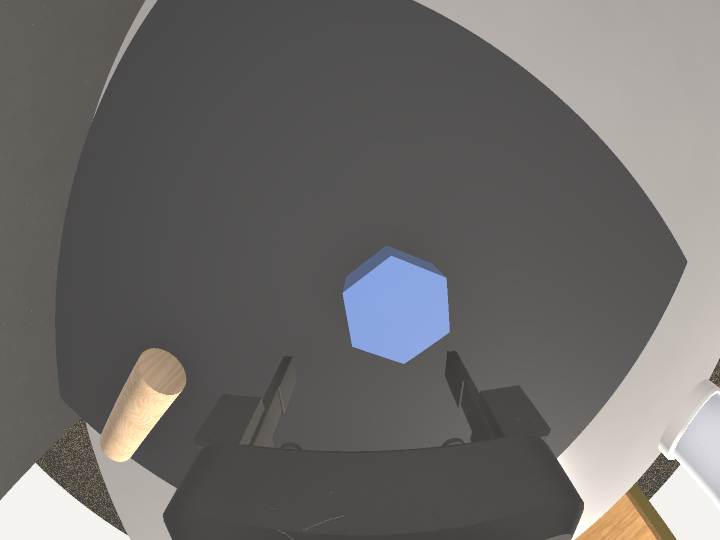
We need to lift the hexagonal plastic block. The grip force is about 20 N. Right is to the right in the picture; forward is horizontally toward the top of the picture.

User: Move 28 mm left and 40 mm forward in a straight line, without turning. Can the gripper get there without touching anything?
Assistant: No.
